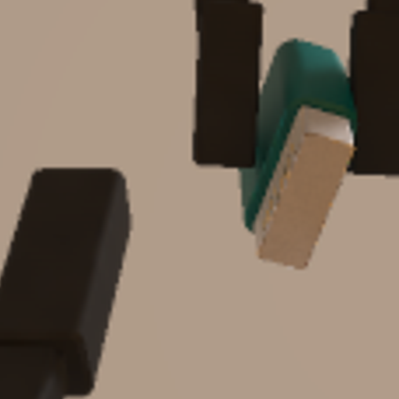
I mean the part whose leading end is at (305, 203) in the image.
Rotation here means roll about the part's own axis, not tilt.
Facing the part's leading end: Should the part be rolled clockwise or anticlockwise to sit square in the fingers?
Anticlockwise
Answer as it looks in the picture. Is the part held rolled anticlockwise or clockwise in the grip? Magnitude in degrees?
Clockwise, 14°
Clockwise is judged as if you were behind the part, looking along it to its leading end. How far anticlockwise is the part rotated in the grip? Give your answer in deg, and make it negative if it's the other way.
+14
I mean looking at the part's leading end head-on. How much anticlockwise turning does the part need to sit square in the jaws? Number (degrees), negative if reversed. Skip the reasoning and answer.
+14
